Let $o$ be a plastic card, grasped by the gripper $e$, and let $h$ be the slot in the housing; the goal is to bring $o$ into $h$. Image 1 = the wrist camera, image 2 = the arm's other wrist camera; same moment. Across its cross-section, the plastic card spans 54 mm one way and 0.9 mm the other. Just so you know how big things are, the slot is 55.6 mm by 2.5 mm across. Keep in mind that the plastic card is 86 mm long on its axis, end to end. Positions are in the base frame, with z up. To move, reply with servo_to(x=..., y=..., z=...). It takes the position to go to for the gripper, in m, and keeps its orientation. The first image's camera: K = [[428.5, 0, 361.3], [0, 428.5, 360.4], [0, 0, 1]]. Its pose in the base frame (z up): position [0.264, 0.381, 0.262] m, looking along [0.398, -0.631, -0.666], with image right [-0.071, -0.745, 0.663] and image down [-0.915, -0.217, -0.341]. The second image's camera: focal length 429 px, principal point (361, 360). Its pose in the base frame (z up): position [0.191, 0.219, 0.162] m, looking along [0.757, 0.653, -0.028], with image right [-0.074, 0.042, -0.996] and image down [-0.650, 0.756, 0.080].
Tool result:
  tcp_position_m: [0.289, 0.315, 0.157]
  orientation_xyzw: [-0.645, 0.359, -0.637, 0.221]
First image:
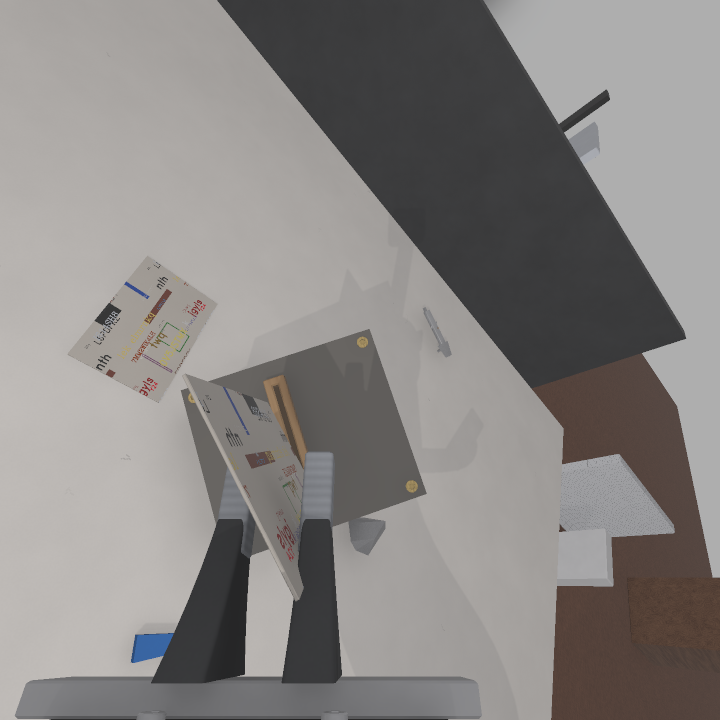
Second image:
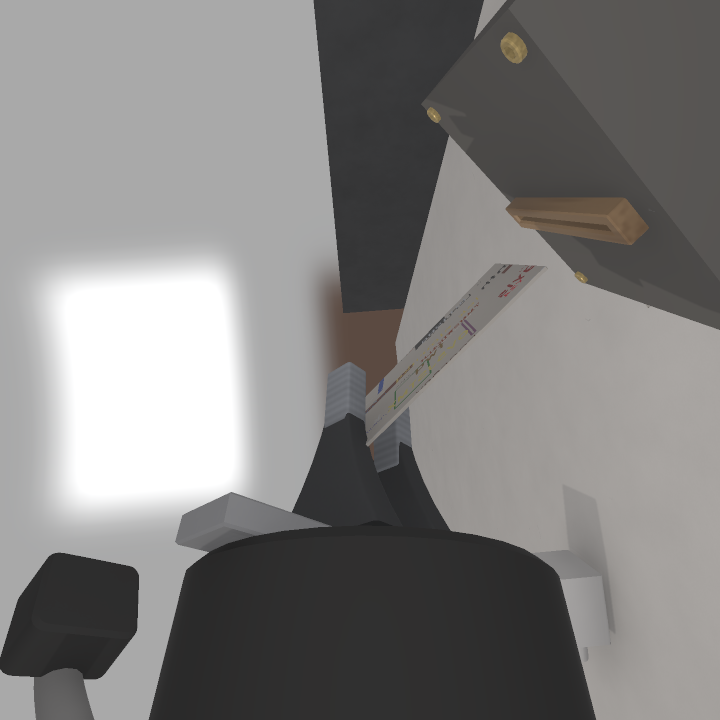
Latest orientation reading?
[-0.645, 0.359, -0.637, 0.221]
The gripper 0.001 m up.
servo_to(x=0.289, y=0.315, z=0.158)
